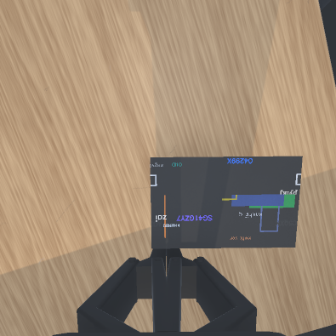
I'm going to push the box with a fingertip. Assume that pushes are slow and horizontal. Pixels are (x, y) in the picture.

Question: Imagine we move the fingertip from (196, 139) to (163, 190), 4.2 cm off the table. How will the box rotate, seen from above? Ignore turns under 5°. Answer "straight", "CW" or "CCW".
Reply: CCW
